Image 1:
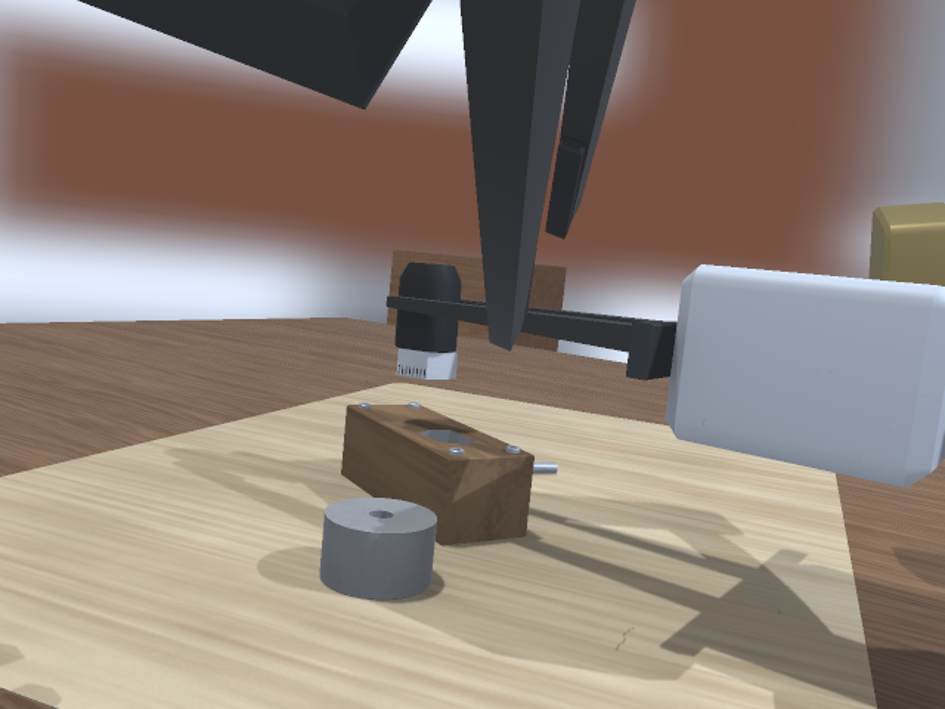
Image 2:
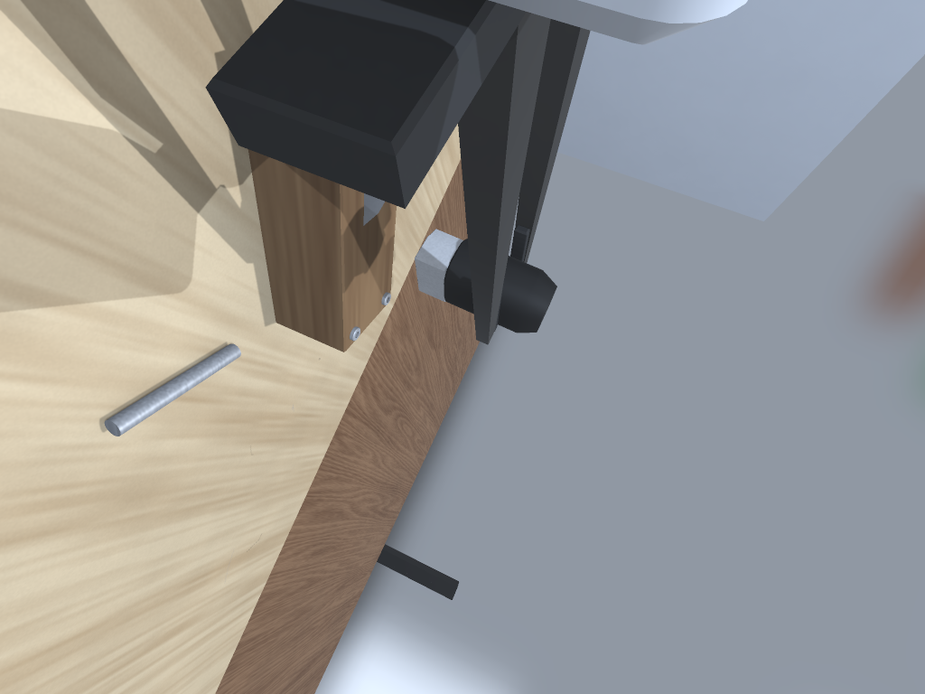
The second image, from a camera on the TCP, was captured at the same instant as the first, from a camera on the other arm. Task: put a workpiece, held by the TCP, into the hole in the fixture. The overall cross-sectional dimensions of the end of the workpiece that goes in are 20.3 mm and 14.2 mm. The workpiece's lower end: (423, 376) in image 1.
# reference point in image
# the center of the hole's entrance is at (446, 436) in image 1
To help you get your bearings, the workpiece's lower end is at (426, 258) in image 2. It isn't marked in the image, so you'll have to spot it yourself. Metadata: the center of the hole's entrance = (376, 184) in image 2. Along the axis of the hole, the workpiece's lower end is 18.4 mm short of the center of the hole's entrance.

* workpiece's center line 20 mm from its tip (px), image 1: (427, 323)
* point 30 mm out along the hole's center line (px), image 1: (454, 354)
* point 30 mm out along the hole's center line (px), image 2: (467, 218)
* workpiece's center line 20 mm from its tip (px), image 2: (482, 282)
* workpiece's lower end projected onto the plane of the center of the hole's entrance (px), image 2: (376, 238)
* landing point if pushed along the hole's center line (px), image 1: (418, 424)
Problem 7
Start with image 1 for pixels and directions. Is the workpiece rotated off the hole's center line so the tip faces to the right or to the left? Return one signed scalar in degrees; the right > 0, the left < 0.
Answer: +1
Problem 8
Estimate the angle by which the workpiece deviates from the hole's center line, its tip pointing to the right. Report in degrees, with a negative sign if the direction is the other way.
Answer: +1
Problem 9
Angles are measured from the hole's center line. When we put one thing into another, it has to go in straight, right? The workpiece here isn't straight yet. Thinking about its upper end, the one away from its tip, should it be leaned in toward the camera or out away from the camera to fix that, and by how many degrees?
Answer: In toward the camera, 2 degrees.
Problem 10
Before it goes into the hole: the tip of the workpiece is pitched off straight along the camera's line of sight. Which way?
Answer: Toward the lens
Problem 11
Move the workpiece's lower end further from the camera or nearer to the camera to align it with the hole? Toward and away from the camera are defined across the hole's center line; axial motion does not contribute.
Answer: nearer
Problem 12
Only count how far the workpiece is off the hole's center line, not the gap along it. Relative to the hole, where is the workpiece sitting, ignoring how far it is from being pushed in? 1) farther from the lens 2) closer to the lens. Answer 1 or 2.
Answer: 1
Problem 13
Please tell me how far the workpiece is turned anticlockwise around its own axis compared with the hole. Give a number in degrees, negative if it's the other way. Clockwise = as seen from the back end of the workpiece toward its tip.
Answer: +24
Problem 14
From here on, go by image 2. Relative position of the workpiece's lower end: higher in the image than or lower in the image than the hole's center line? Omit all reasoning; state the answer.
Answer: lower
